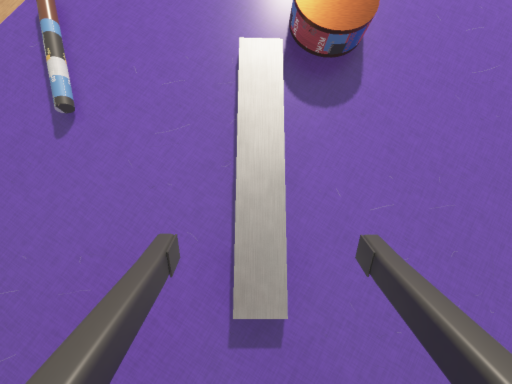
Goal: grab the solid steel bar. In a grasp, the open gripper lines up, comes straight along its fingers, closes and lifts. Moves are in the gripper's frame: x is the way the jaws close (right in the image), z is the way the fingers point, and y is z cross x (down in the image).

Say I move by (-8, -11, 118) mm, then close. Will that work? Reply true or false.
true

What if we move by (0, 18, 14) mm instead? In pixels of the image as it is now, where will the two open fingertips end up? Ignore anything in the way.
(189, 256) and (341, 256)

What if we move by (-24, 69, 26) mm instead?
(164, 304) and (291, 303)

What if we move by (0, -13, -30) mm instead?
(152, 265) and (397, 265)

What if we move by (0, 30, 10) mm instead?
(189, 278) and (341, 278)

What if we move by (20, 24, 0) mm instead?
(221, 282) and (385, 282)

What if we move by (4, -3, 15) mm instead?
(192, 225) and (353, 225)

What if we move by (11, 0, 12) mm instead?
(204, 232) and (367, 233)

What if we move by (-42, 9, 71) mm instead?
(151, 199) and (266, 200)
